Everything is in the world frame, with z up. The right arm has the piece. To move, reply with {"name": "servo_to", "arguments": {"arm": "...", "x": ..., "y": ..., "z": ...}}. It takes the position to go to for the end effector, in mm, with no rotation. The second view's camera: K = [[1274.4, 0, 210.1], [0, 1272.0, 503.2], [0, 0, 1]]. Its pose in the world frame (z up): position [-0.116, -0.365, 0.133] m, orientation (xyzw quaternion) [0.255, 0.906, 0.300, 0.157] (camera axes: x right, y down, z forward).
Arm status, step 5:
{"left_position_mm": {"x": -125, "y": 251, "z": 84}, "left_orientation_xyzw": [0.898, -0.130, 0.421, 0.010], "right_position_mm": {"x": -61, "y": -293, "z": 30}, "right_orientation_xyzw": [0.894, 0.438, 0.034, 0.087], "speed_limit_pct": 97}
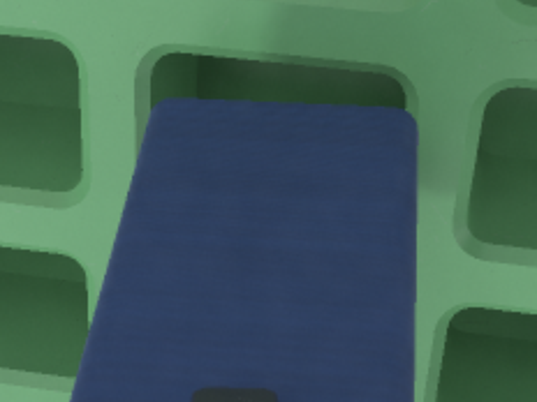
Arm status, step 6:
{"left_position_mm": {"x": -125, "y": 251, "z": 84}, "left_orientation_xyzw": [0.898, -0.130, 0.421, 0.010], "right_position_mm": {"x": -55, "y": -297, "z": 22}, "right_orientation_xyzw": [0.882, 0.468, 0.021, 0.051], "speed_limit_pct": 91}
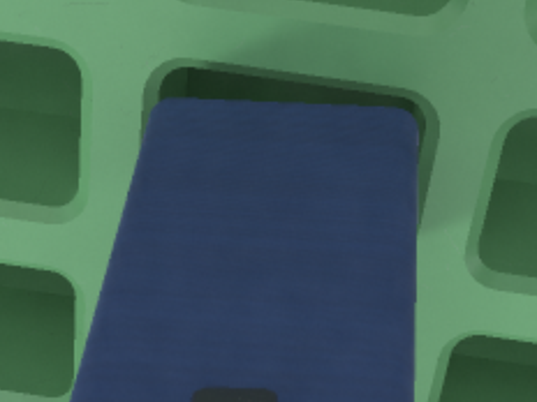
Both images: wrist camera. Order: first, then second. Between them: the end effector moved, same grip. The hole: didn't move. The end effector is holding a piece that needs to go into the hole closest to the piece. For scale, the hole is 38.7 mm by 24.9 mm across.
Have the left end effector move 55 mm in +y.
{"name": "servo_to", "arguments": {"arm": "left", "x": -125, "y": 306, "z": 84}}

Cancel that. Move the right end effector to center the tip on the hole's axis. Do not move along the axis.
{"name": "servo_to", "arguments": {"arm": "right", "x": -55, "y": -297, "z": 22}}
